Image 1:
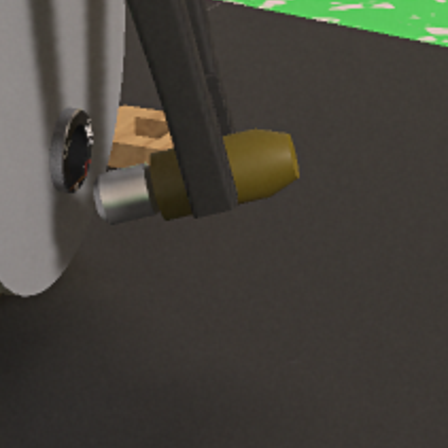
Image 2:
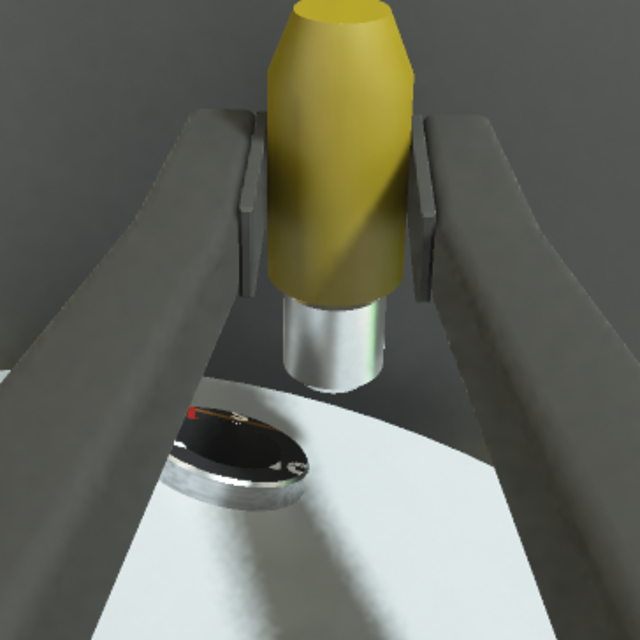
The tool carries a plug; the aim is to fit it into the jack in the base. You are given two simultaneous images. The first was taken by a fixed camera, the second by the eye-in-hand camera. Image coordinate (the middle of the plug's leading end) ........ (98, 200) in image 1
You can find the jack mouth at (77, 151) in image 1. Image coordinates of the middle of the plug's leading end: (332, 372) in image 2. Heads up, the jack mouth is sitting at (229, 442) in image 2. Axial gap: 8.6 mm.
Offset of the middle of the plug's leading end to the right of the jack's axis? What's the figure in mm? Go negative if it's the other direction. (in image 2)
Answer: 9
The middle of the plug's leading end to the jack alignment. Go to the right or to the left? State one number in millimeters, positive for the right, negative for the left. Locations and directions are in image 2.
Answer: -9
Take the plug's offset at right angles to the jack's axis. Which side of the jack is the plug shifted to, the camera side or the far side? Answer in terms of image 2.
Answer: The far side, 8 mm.
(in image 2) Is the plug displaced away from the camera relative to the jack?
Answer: Yes
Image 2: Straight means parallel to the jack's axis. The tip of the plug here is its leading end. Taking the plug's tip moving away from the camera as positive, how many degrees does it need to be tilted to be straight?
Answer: -17.1°
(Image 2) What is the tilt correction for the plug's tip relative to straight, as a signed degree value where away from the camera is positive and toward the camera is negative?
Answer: -17.1°
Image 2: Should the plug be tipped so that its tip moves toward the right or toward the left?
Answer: Its tip should move toward the left.
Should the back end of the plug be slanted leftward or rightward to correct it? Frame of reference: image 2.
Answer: It should be slanted rightward.
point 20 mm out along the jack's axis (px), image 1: (161, 161)
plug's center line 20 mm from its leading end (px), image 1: (184, 181)
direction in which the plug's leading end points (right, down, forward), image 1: [-0.97, 0.20, 0.16]
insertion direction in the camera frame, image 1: [-0.95, -0.15, 0.26]
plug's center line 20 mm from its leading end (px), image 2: (336, 223)
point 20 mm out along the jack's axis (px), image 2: (273, 277)
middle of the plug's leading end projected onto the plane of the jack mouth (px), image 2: (314, 438)
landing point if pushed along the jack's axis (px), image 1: (62, 196)
